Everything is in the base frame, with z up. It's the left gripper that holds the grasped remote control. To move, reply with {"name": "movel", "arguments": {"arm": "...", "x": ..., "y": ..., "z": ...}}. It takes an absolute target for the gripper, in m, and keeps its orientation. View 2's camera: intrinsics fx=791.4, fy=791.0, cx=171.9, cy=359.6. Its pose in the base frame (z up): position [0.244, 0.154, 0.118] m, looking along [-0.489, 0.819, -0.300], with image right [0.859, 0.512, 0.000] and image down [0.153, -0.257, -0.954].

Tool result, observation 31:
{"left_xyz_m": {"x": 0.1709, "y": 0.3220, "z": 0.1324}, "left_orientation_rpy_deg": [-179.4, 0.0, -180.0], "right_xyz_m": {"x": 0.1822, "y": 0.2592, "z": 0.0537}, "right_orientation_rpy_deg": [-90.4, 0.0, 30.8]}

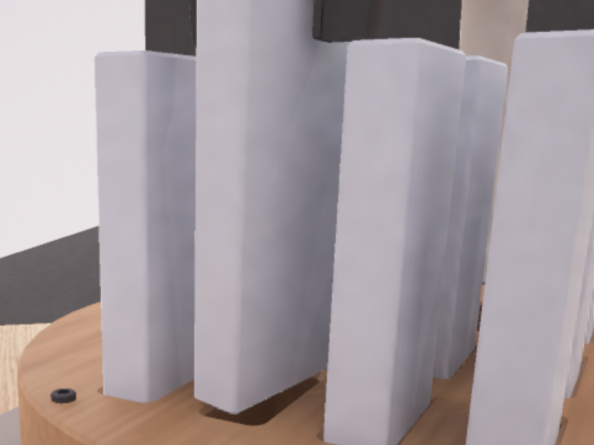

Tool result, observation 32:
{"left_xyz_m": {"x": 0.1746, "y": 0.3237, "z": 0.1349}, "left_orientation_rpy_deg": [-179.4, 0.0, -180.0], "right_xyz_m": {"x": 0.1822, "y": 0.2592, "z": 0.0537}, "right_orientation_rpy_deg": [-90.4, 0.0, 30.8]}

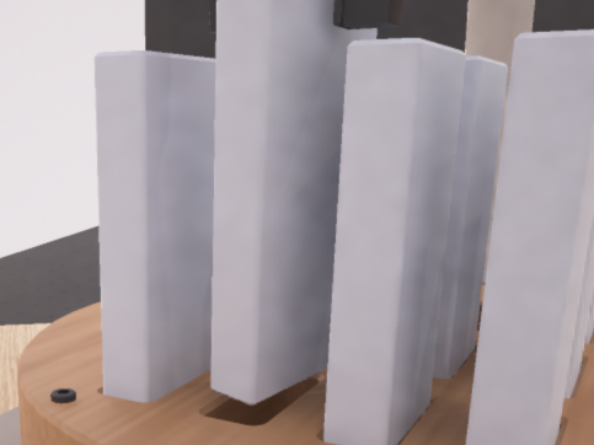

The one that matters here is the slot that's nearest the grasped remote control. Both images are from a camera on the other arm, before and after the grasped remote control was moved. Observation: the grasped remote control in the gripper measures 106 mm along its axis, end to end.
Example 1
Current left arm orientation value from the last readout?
[-179.4, 0.0, -180.0]
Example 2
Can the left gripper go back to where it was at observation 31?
{"name": "movel", "arguments": {"arm": "left", "x": 0.1709, "y": 0.3220, "z": 0.1324}}
